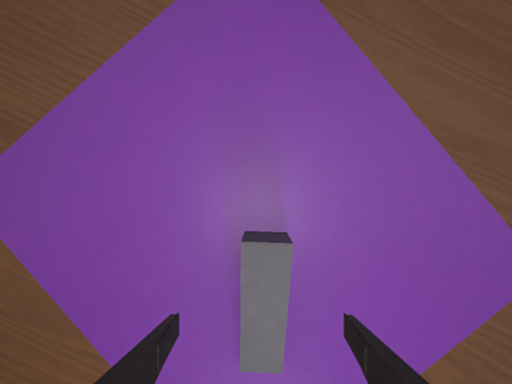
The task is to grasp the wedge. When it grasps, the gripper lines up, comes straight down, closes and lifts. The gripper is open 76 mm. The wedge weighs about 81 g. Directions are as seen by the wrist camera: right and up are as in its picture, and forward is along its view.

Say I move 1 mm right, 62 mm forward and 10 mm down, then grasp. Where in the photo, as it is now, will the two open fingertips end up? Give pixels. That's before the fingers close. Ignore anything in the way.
(205, 298) and (318, 298)

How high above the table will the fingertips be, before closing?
36 mm

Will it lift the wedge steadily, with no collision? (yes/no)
no

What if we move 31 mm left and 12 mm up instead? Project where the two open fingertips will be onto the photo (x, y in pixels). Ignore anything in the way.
(113, 298) and (277, 298)

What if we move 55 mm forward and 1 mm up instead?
(201, 285) and (318, 285)

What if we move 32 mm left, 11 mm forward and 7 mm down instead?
(120, 328) and (272, 329)
